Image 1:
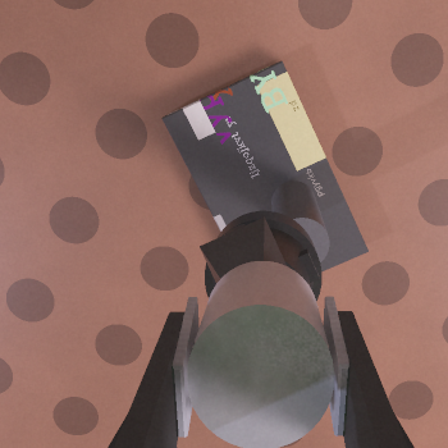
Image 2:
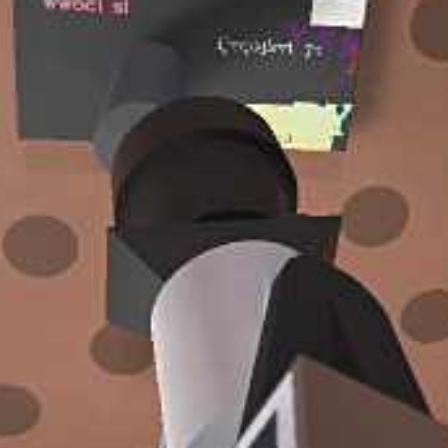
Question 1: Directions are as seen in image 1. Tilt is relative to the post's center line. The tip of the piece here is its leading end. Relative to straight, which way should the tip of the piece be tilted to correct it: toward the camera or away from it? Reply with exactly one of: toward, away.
toward
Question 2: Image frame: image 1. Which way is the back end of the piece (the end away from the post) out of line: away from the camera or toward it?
Toward it
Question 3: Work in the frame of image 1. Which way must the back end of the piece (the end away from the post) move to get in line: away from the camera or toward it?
Away from the camera
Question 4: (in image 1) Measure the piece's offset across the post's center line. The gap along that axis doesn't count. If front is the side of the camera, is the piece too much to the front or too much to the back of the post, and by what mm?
Too much to the front, 8.7 mm.
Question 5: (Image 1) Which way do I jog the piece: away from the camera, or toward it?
away
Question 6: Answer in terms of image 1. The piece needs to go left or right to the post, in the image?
Right
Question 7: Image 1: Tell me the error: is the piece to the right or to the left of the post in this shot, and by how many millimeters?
To the left, 12.5 millimeters
